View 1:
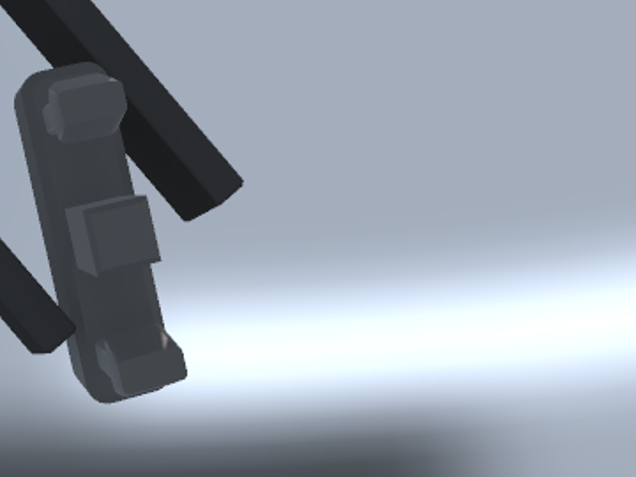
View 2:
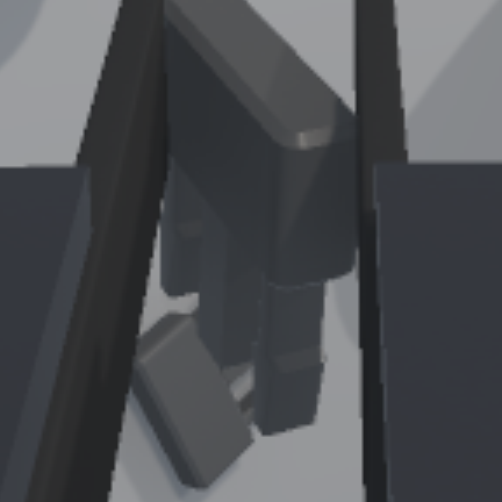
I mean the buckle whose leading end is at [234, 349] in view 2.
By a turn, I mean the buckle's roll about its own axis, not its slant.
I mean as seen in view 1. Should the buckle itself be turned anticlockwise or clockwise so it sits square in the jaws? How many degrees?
27° anticlockwise
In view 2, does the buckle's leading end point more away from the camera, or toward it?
Away
